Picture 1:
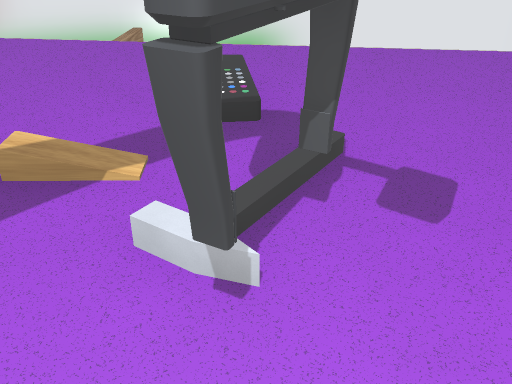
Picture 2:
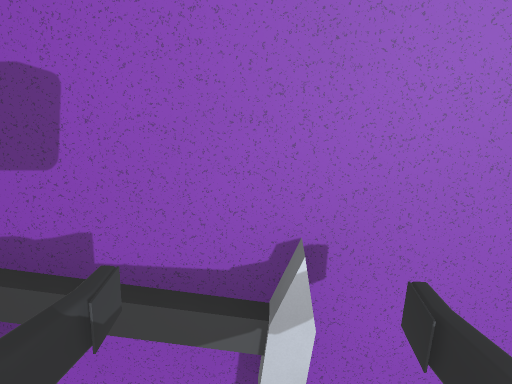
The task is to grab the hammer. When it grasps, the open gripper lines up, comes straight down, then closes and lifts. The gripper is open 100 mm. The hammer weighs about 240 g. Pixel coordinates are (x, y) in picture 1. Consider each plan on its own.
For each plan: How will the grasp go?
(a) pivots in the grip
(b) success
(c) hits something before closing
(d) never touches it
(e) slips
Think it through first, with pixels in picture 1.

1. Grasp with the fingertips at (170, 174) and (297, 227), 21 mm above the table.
Way in: clear.
Between the pads: nothing. They close 5 mm short of it.
Answer: d

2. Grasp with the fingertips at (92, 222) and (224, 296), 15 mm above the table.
Way in: clear.
Between the pads: nothing. They close 3 mm to the side of it.
Answer: d

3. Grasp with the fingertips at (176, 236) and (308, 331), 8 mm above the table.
Way in: a finger hits the hammer at (186, 212).
Answer: c

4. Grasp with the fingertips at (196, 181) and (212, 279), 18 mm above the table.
Way in: clear.
The fingers overlap it by 2 mm from their tips.
Width at the pads: 34 mm
Once gripped, the pads press on it about 5° from head-on.
Weight: about 240 g
Center of mass: (201, 231), 16 mm horizontally from the middle of where it's gripped
The pads can hold that.
Answer: b

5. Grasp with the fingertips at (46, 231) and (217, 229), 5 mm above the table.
Way in: a finger hits the hammer at (218, 208).
Answer: c
